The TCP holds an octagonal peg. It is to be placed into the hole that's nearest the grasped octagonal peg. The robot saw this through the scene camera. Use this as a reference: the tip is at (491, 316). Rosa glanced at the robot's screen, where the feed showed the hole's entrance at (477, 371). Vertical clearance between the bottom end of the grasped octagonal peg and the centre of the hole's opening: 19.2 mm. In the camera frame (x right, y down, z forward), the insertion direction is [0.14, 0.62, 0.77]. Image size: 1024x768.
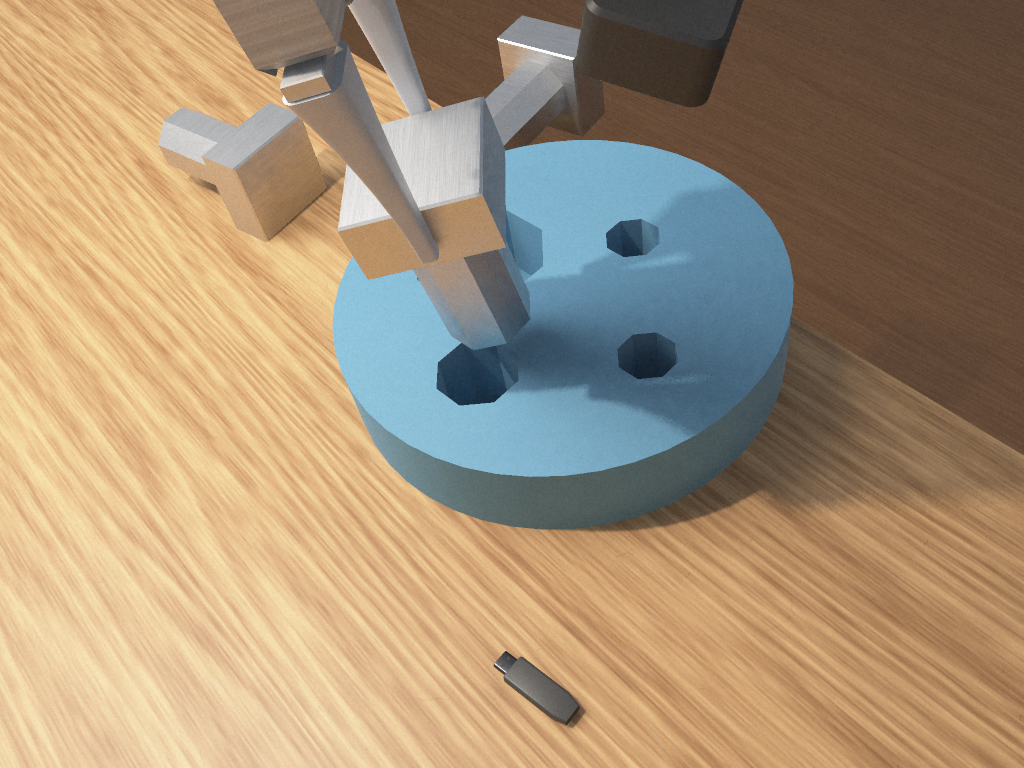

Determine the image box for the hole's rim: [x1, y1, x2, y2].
[436, 339, 518, 405]
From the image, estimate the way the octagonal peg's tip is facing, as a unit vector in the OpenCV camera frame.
[0.30, 0.57, 0.76]
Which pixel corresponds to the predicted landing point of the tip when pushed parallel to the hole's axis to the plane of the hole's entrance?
(497, 344)
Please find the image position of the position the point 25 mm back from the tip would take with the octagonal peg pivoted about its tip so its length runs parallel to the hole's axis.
(482, 277)
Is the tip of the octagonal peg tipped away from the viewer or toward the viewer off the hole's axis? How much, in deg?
0°
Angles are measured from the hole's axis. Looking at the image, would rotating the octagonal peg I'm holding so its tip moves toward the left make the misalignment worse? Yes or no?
No
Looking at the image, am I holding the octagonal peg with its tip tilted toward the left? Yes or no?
No
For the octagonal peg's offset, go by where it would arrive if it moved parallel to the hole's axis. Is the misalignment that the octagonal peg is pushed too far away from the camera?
Yes
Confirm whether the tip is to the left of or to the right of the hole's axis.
right
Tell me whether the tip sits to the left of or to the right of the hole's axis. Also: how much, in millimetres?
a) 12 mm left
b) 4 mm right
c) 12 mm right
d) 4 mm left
c
